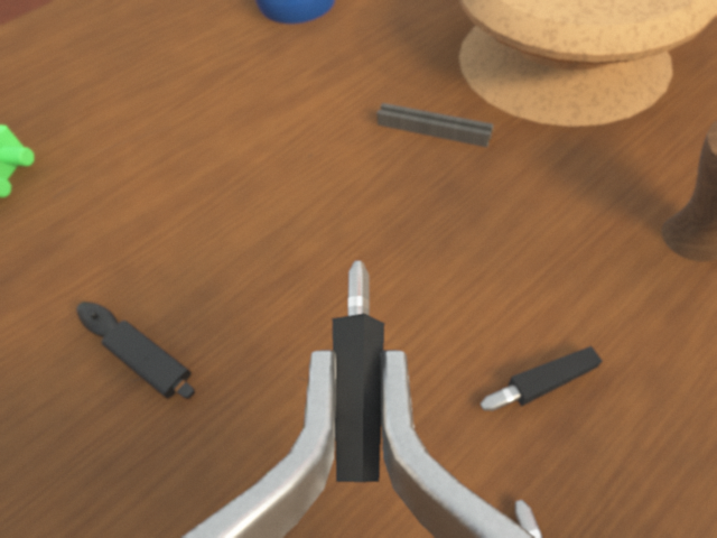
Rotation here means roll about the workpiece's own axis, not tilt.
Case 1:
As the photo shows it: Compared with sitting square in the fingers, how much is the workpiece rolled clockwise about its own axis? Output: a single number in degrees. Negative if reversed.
-31

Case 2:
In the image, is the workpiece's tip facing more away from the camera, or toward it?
Away
